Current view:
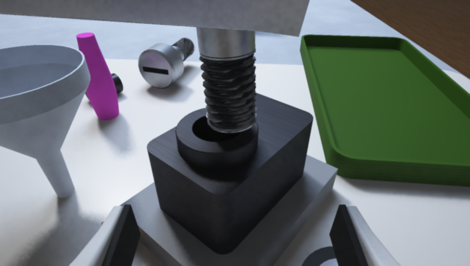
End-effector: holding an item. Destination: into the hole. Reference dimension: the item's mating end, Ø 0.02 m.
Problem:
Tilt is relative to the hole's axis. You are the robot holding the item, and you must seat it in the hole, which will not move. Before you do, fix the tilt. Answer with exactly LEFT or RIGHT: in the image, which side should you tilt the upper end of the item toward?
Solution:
RIGHT

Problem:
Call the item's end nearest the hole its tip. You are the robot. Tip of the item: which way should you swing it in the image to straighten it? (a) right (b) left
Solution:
b
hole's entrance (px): [217, 126]
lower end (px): [232, 121]
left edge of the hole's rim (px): [191, 127]
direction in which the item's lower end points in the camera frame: [0.05, 0.85, 0.53]
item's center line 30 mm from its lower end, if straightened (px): [231, 46]
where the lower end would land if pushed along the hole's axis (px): [232, 129]
